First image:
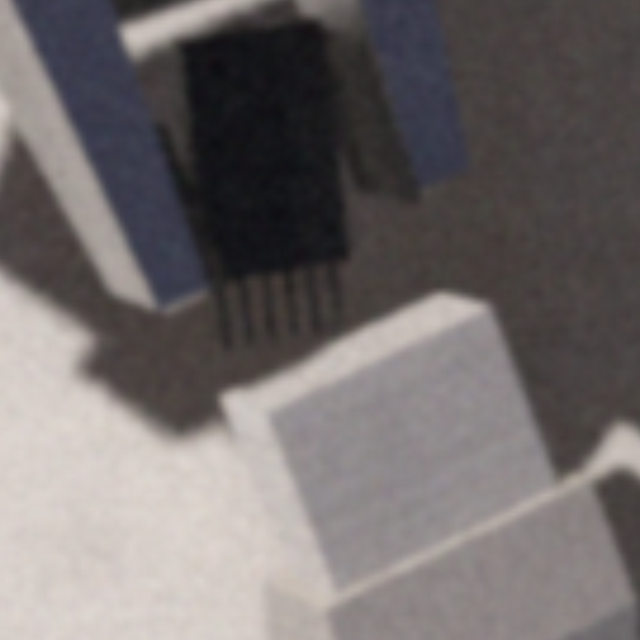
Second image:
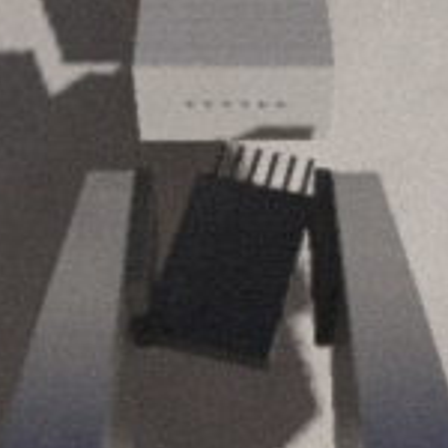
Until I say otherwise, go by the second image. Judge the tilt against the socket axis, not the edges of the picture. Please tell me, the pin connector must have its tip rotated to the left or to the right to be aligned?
To the left.
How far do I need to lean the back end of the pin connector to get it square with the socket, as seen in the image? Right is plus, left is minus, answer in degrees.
14.6°
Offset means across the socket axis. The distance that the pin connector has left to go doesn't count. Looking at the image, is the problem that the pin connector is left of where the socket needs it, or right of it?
It's right of it.
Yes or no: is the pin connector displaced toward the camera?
No
